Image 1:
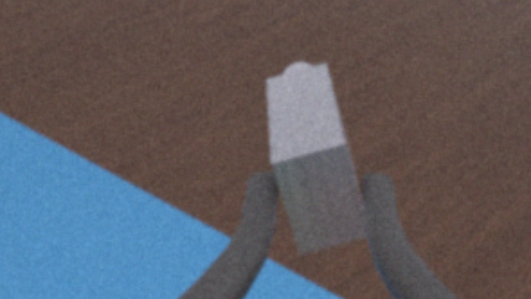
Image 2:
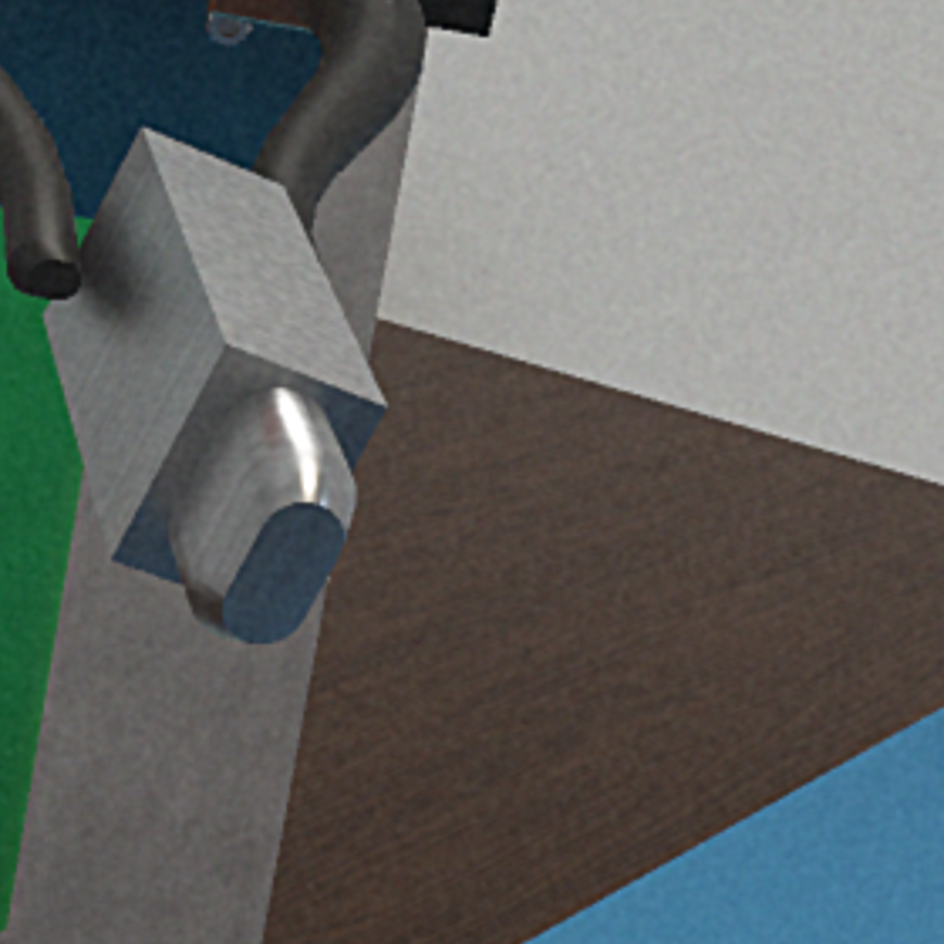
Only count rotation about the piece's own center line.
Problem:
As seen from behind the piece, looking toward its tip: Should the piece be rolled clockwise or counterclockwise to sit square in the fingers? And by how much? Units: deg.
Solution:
Clockwise, 15.5°

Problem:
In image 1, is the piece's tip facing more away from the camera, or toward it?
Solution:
Away

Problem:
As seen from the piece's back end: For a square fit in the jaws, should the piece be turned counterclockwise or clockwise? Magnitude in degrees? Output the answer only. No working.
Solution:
Clockwise, 15.5°
